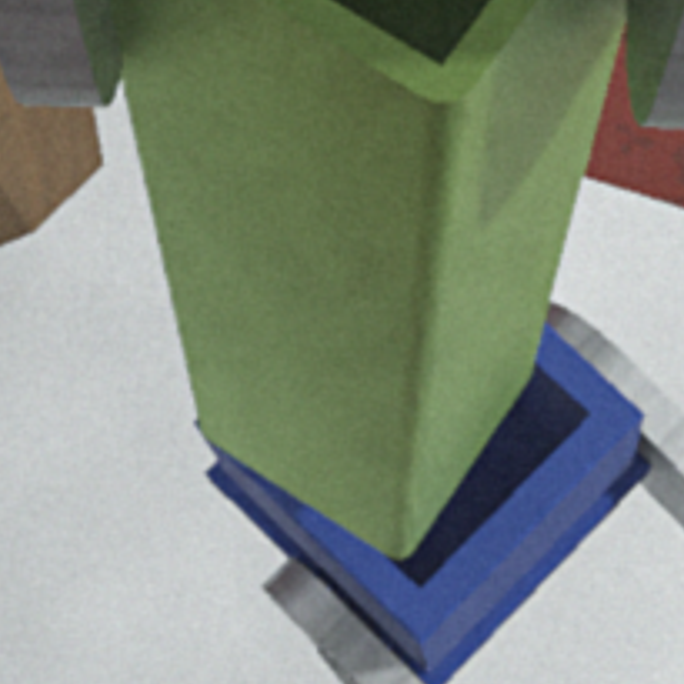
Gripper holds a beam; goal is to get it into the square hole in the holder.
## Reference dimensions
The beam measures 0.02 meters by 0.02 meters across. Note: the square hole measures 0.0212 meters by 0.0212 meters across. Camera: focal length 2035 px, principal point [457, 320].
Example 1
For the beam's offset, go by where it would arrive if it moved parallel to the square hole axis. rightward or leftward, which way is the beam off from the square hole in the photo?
leftward

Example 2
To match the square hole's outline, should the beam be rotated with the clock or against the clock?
with

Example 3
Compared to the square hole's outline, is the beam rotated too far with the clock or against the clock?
against

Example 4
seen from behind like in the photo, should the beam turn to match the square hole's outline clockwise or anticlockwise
clockwise

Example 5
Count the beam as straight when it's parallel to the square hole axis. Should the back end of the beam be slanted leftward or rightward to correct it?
It should be slanted leftward.

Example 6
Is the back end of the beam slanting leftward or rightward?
It slants rightward.

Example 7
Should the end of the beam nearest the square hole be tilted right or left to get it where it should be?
right

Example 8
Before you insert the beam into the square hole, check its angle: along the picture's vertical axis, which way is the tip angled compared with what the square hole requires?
Down

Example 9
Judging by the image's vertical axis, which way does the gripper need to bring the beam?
Up
